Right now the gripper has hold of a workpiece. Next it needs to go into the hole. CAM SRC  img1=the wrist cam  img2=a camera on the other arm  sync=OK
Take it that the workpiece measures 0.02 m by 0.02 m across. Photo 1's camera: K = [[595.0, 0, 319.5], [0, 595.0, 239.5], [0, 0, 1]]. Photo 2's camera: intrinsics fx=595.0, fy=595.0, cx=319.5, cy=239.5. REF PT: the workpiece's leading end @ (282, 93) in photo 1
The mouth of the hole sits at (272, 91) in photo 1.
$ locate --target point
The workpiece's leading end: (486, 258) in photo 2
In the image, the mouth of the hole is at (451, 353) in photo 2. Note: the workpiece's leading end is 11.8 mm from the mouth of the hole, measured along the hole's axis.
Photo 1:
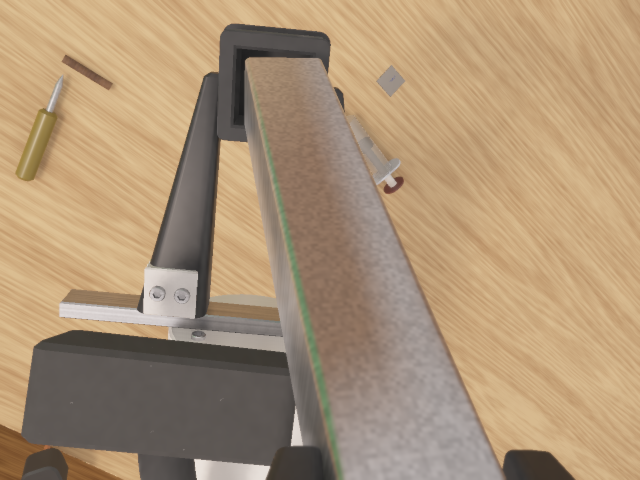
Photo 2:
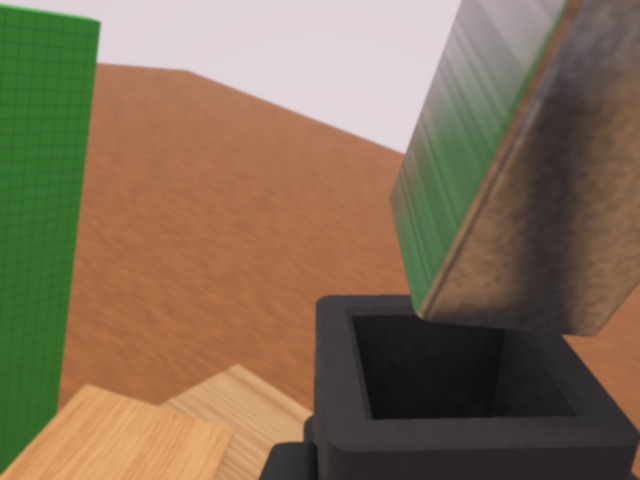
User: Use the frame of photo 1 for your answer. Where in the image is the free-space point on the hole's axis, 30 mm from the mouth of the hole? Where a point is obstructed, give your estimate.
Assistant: (269, 105)
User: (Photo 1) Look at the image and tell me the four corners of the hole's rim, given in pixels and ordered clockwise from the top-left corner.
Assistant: (236, 48), (312, 55), (306, 131), (233, 125)
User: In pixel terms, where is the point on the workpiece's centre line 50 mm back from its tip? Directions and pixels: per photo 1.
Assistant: (316, 208)
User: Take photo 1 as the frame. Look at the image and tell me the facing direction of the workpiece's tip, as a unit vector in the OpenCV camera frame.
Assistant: [-0.19, -0.65, 0.74]
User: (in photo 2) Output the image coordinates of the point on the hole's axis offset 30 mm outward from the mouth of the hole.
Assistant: (482, 92)
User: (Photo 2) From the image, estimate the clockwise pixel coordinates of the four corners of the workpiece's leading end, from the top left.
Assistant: (387, 191), (538, 212), (602, 338), (416, 320)
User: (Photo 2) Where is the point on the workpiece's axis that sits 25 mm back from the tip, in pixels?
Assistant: (602, 47)
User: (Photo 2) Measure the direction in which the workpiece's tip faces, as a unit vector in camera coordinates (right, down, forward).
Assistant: [-0.21, 0.73, 0.65]
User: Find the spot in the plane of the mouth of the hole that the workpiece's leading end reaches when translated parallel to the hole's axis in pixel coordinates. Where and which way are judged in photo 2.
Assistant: (473, 349)
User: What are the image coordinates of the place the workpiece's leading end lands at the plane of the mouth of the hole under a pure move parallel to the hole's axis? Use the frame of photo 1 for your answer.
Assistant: (282, 89)
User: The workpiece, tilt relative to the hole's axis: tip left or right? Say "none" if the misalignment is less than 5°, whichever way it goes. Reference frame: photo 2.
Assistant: Left
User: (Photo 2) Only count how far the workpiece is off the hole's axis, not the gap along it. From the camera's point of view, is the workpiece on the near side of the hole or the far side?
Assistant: The far side.
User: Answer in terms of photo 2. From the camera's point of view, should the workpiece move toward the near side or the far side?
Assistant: Toward the near side.
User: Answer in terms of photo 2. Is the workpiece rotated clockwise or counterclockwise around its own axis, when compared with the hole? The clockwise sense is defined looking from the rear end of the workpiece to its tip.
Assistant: Counterclockwise
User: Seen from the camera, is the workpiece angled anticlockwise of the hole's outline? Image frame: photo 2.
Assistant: Yes
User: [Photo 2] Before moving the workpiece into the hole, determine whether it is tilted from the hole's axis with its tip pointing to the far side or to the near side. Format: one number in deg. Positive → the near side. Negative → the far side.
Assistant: -16
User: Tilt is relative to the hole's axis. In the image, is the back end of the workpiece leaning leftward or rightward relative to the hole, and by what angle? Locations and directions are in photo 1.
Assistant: Rightward, 8°
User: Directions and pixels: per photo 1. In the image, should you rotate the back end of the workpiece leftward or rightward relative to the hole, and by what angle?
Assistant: Leftward, 8°
